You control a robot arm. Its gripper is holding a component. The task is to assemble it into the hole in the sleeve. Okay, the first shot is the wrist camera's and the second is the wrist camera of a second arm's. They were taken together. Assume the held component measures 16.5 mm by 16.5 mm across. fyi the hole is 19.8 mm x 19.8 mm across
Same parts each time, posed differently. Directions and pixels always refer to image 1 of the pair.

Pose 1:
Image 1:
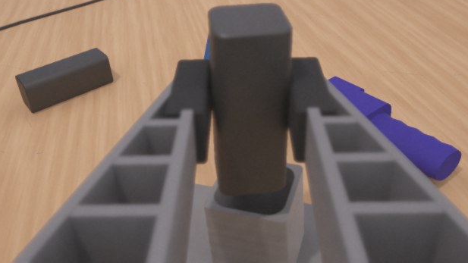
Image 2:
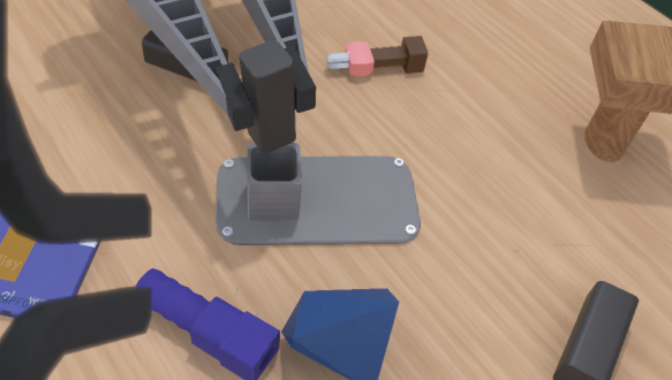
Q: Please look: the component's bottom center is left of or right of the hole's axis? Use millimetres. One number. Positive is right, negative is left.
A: -1
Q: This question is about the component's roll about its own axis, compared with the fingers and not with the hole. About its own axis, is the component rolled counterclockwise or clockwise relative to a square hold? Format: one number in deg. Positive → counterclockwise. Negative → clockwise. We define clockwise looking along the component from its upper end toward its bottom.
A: +8
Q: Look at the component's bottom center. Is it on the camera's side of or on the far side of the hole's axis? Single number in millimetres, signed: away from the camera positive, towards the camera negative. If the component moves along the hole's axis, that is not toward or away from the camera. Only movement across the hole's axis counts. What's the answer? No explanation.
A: -6
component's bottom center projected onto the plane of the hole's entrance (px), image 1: (251, 202)
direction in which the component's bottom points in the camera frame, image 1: [0.02, 0.87, 0.49]
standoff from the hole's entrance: 10 mm

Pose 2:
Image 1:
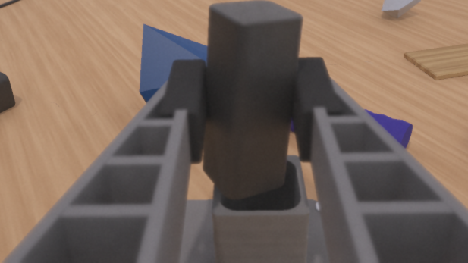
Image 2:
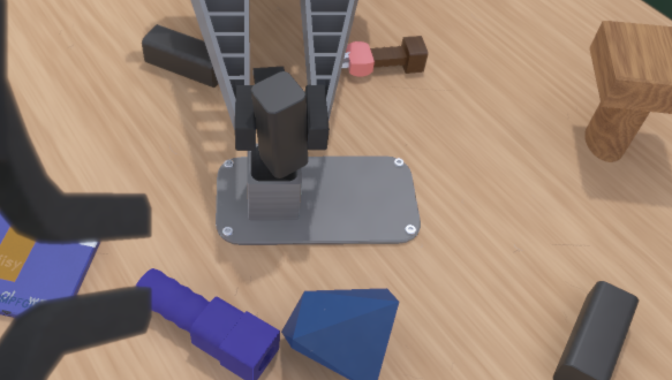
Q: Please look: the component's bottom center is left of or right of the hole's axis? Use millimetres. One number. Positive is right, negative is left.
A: -4
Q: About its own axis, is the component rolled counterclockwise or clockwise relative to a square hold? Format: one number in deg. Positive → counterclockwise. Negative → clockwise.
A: +29
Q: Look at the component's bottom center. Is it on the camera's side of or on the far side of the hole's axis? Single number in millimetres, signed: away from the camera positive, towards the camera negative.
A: 0
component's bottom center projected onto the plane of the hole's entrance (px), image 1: (242, 183)
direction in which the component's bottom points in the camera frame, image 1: [-0.05, 0.92, 0.38]
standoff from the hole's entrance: 3 mm
